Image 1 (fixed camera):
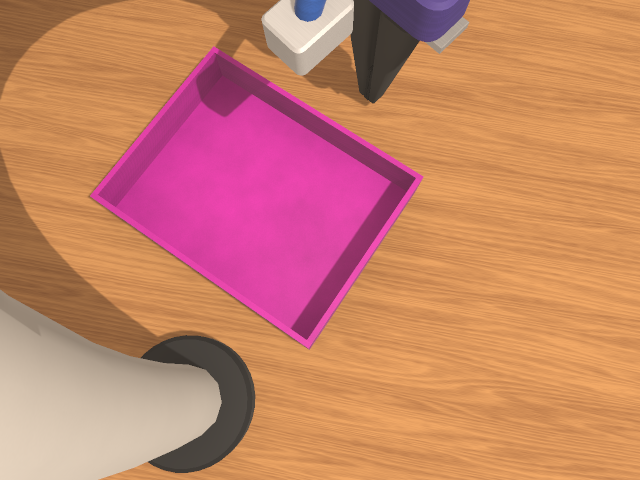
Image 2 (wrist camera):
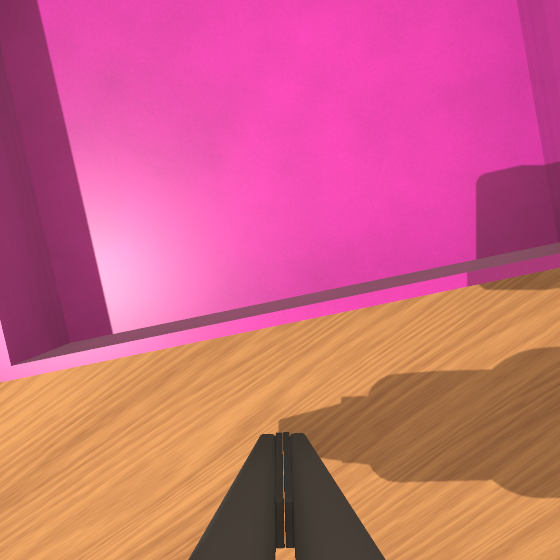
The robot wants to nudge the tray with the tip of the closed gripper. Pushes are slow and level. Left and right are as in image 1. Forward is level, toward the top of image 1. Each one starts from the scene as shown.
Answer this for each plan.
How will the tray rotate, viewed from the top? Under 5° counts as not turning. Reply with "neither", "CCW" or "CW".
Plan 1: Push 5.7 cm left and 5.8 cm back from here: neither
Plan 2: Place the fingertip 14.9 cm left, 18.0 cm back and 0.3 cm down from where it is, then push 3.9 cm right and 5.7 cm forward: neither
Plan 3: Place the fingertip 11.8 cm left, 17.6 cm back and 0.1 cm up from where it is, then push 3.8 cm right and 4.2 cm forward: CCW
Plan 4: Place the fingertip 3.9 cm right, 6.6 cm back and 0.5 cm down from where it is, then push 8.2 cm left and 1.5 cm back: CW
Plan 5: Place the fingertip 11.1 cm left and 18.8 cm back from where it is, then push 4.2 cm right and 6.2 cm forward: CCW
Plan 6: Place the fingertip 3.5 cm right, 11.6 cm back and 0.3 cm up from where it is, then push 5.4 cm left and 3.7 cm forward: CCW
